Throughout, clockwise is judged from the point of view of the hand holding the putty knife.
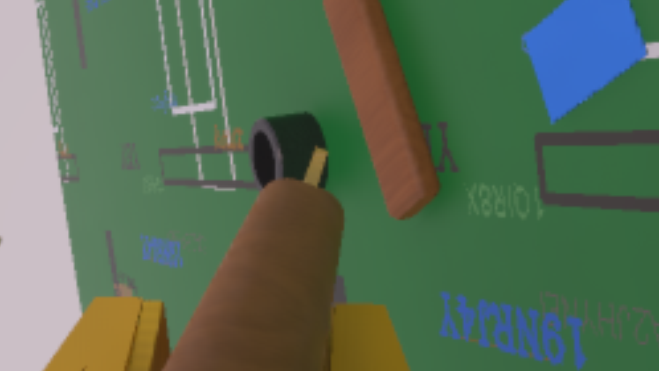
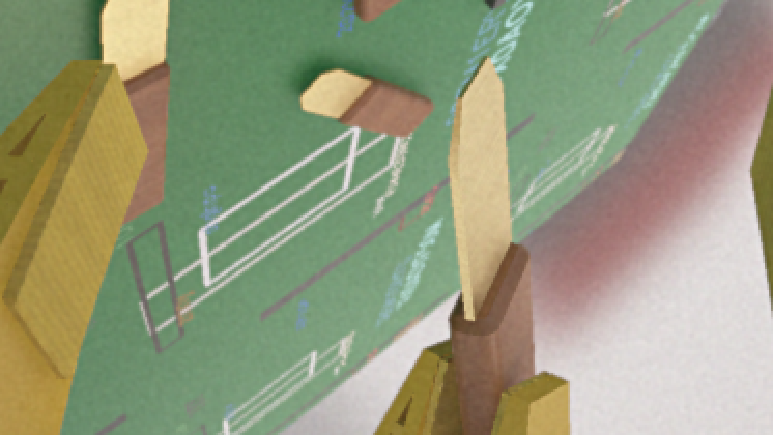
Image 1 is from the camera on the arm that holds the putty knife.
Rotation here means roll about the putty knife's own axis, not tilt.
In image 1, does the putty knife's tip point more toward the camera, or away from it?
away
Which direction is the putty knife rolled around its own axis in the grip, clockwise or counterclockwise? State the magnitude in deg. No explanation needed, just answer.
18 degrees clockwise
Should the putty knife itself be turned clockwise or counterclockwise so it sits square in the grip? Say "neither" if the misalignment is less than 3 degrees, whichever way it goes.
counterclockwise
